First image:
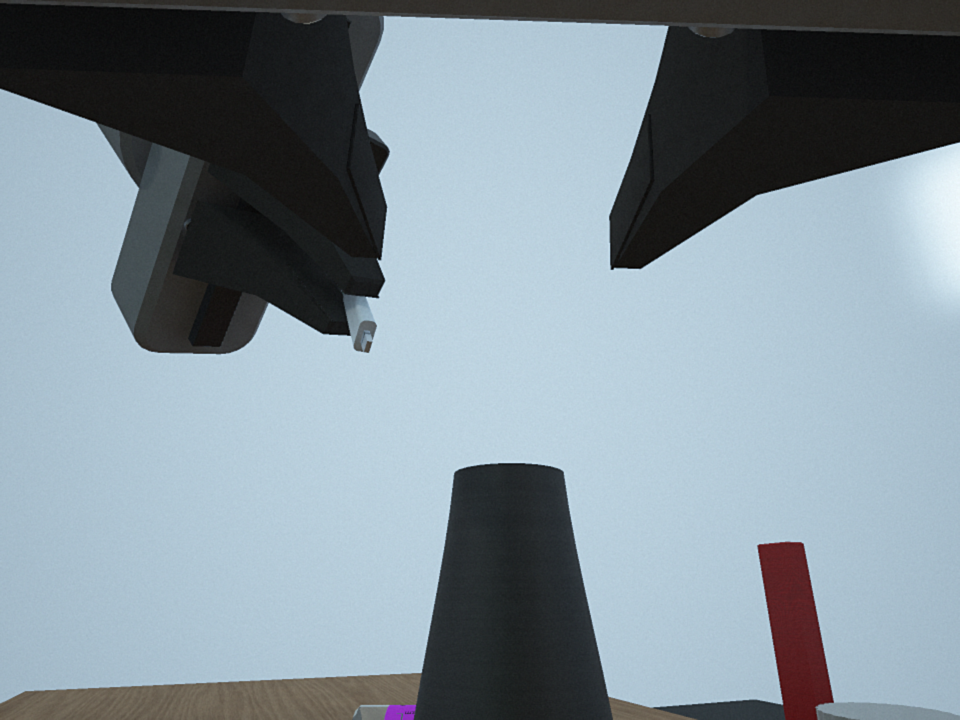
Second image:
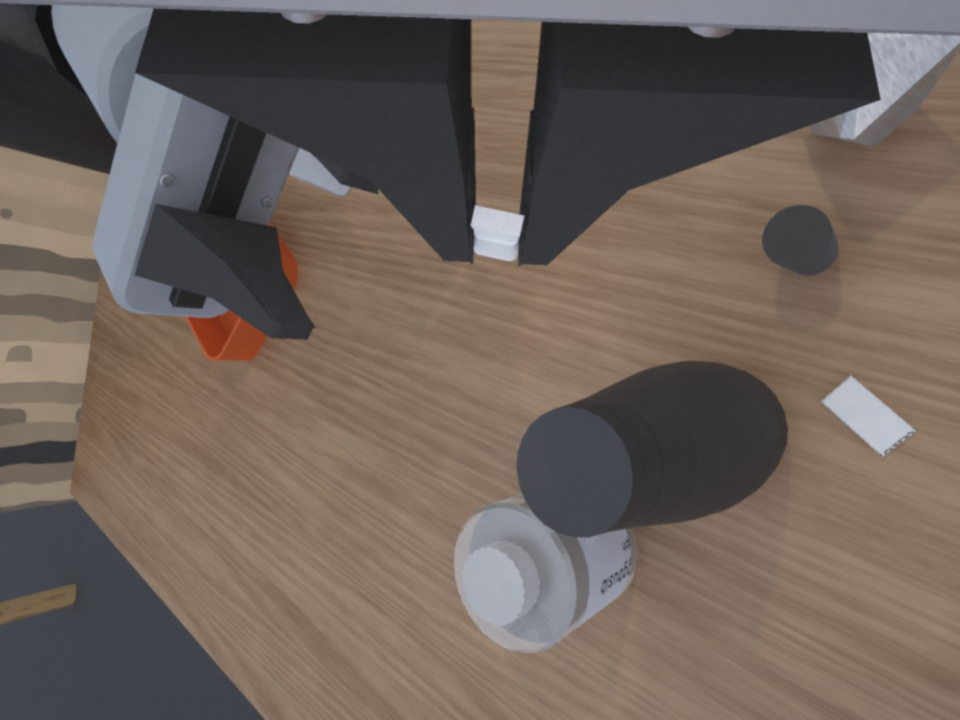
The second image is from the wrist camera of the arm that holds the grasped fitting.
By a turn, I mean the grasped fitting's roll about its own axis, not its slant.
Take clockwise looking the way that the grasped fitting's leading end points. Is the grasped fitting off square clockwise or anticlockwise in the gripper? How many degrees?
10° clockwise

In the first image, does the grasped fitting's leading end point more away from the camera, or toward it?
Toward
